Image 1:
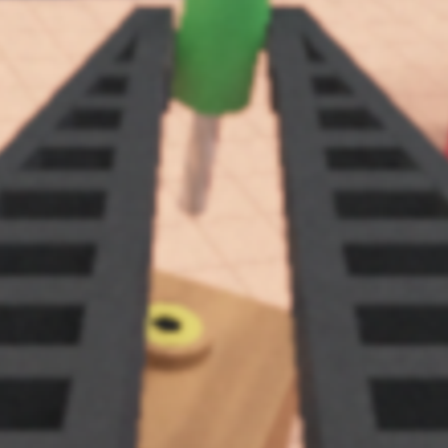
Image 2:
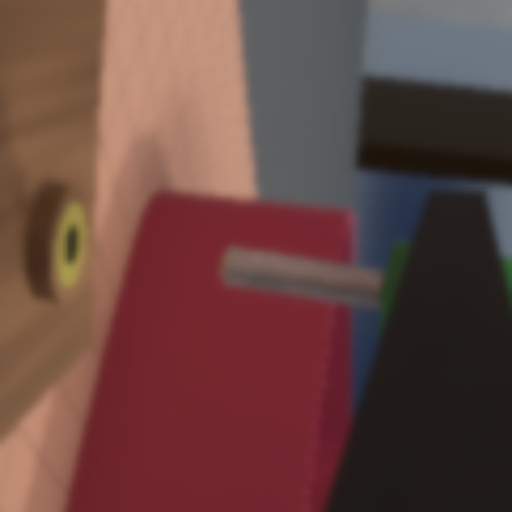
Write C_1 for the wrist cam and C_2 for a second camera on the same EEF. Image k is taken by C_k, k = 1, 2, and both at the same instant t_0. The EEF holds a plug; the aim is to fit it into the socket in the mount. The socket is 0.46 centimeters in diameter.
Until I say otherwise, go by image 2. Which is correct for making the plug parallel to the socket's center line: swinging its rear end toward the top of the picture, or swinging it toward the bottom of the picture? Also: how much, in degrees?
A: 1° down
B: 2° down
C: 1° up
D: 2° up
D
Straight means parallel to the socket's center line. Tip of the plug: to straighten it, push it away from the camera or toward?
Toward
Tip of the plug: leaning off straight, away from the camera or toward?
Away
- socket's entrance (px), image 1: (167, 324)
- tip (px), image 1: (191, 211)
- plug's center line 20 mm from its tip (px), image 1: (213, 81)
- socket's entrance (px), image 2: (71, 244)
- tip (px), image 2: (224, 265)
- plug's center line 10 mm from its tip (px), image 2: (314, 279)
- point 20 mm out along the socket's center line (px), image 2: (246, 265)
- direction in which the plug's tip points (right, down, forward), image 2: [-0.99, -0.14, 0.04]
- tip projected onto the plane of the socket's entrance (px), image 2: (73, 247)
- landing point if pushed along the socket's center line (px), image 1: (172, 322)
